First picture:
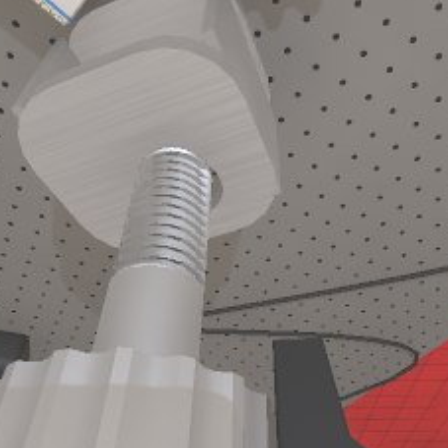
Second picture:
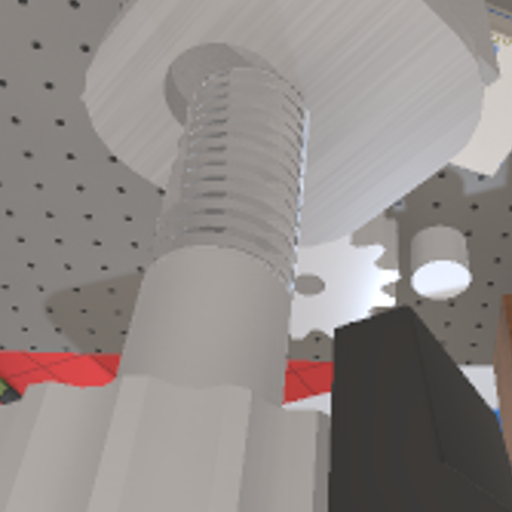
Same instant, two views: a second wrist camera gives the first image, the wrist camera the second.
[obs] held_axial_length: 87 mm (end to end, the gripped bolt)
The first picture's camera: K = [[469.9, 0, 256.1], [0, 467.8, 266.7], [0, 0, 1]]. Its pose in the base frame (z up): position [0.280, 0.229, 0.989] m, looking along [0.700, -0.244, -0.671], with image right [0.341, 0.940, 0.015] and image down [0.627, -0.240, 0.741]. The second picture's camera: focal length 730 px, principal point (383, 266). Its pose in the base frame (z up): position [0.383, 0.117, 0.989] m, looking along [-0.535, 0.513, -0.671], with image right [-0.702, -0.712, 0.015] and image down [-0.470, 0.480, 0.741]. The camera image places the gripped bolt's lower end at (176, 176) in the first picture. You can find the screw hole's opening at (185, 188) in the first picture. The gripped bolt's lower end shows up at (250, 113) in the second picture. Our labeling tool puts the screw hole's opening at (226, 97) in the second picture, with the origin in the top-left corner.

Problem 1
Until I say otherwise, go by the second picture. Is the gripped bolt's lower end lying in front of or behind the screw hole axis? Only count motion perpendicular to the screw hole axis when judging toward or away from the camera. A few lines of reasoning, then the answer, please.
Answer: The second picture: tip at (250, 113), screw hole at (226, 97)
The first picture: tip at (176, 176), screw hole at (185, 188)
Let g be the gap along the axis, d the offset away from the second picture's camera, and s the offset to the right in the second picture
s ≈ 4.3 mm
In the second picture it looks 1.5 mm out along the axis: 0.59 g + 0.81 d - 0.02 s = 1.5
In the first picture it looks -2.8 mm out along the axis: 0.63 g - 0.68 d - 0.38 s = -2.8
Solving: g = 0.1 mm, d = 1.9 mm
Answer: behind

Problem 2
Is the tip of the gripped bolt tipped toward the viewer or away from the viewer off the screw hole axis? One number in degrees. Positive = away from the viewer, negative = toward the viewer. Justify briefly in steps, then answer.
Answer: Tip at (250, 113)
50 mm back along its center line: (206, 358)
If it were straight, that would be at (206, 358)
The difference has a component of 0.0 px toward the viewer
At about 4.66 px/mm, that's 0.0 / 4.66 = 0.0 mm
Its rear end leans asin(0.0 / 50) = 0° that way
Answer: 0
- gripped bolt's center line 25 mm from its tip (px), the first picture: (165, 242)
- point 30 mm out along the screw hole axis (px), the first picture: (174, 270)
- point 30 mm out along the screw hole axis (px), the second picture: (198, 225)
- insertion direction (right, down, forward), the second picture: [-0.01, -0.74, 0.67]
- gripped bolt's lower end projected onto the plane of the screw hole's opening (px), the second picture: (250, 112)
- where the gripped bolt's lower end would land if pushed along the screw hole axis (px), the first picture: (176, 176)
